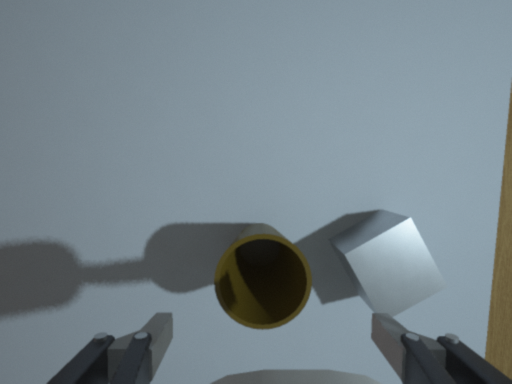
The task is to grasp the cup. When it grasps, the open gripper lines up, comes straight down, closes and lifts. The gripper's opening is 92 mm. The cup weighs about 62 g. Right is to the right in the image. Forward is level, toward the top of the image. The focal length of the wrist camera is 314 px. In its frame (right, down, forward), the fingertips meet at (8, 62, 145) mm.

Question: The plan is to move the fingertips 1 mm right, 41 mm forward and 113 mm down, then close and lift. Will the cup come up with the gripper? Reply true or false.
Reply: false

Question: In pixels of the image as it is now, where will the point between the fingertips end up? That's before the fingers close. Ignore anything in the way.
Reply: (264, 208)

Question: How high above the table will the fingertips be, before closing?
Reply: 62 mm

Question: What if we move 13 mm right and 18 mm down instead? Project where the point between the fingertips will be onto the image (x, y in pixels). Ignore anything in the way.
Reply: (296, 308)
